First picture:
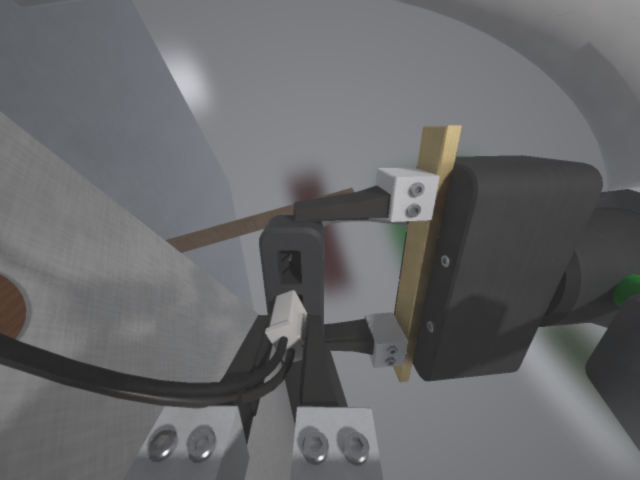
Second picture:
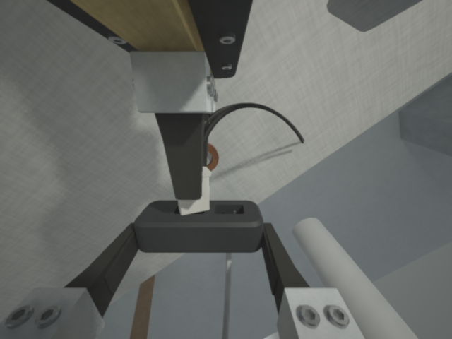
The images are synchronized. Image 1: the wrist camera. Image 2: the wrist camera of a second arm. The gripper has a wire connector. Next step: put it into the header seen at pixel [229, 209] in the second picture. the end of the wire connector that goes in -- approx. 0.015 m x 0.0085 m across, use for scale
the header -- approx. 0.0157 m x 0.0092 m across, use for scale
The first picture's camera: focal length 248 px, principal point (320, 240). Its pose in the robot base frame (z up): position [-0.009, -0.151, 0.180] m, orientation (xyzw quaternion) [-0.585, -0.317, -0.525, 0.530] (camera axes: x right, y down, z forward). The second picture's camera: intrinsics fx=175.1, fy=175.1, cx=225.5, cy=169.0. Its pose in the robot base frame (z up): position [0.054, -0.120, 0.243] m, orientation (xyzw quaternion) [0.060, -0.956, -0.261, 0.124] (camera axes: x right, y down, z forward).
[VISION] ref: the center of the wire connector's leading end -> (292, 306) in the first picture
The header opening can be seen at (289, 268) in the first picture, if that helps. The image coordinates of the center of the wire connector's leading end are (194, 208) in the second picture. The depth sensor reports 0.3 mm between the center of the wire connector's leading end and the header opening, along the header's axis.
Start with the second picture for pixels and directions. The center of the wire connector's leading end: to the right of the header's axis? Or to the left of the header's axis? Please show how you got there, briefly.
Leading end at (194, 208), header at (229, 209)
Gap along the axis ≈ 0.3 mm
Pushed straight in, it lands at (194, 209)
Its miss has a component of 35.1 px left
Scale that way ≈ 1.89 px/mm
Offset = 35.1 / 1.89 = 18.6 mm
Answer: left

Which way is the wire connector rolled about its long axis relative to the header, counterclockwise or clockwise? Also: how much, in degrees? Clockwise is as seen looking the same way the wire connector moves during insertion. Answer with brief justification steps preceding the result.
Across its leading end, its midline runs from (179, 211) to (207, 206)
Matched to the header, that would run from (179, 208) to (208, 208)
So it's rolled about 22° counterclockwise
Answer: counterclockwise, 22°

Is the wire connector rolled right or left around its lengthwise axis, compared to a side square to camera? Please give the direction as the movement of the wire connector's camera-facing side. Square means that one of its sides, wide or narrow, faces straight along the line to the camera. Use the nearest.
right

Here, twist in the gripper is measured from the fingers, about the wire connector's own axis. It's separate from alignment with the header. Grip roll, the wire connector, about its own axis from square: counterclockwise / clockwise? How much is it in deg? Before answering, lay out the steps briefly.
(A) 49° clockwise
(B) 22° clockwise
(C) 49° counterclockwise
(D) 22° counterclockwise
Across its leading end, its midline runs from (179, 211) to (207, 206)
Square in the fingers, that would run from (179, 208) to (208, 208)
So it's rolled about 22° counterclockwise
Answer: D
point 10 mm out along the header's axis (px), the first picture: (286, 282)
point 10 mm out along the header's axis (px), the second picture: (229, 191)
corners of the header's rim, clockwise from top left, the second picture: (214, 204), (243, 204), (244, 213), (213, 213)
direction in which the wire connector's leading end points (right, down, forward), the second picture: [-0.02, 0.94, 0.34]
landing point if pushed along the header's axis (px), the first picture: (292, 305)

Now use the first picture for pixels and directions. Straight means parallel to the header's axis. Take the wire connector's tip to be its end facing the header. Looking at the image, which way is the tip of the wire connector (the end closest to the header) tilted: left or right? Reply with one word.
left
